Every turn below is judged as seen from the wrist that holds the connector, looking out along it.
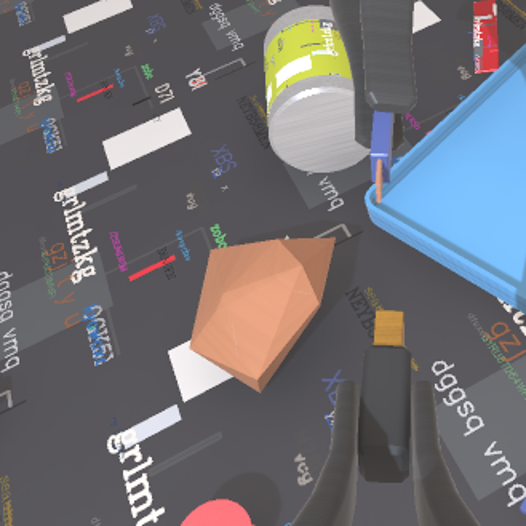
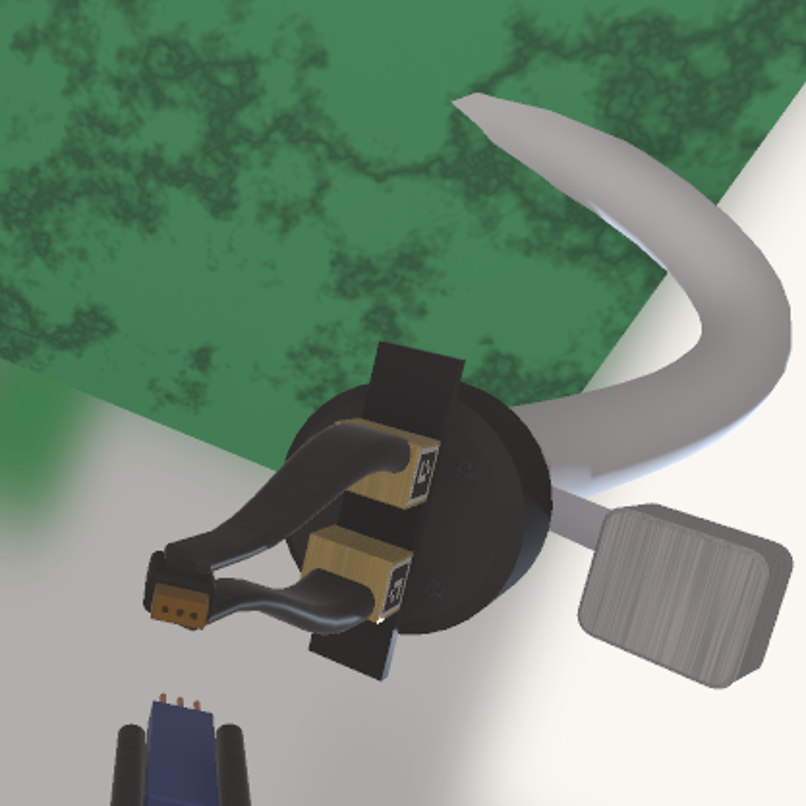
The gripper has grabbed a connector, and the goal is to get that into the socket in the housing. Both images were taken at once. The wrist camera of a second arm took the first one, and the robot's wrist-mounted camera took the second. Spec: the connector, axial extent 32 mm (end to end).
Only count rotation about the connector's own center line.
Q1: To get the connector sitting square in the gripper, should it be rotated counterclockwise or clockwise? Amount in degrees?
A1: Counterclockwise, 13.0°

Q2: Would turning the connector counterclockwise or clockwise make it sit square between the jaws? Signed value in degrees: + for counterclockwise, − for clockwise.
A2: 13.0
